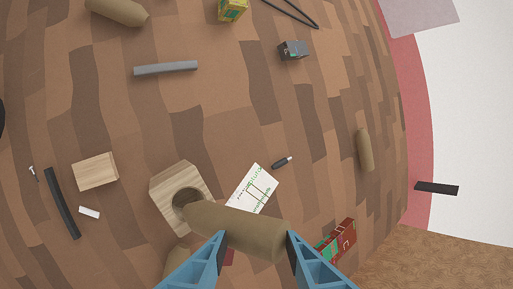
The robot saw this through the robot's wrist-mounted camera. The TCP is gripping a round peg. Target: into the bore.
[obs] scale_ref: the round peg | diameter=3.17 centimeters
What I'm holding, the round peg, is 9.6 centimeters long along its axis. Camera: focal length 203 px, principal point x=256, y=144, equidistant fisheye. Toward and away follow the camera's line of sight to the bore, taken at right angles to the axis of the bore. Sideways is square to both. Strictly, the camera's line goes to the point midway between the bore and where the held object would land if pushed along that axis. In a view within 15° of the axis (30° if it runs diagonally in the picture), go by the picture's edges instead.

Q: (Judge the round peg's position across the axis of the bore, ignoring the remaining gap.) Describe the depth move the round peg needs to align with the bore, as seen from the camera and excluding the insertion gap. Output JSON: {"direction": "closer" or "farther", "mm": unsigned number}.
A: {"direction": "closer", "mm": 3}

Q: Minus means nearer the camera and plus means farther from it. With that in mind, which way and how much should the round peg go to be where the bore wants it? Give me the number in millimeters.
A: -3 mm

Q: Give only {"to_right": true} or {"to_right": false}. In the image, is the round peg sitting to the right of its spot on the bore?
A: {"to_right": false}

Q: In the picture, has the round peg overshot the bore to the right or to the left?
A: It has overshot to the left.

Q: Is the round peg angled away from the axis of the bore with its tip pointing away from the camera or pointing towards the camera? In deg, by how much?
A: 15 degrees towards

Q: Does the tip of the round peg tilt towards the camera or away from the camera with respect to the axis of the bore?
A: Towards

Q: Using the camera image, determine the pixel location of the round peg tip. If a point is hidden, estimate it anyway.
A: x=188, y=211

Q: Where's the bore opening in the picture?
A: x=188, y=204

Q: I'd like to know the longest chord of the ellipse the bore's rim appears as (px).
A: 33

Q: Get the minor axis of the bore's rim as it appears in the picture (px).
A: 32

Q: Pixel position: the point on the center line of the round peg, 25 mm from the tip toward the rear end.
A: x=206, y=218

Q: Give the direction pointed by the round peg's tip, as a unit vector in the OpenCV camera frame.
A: [-0.86, -0.04, 0.52]

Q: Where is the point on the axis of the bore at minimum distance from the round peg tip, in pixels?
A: x=190, y=207

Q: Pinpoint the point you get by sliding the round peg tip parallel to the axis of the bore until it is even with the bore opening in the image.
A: x=186, y=208

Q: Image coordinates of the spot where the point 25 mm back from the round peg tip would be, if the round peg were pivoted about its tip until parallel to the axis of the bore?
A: x=193, y=221
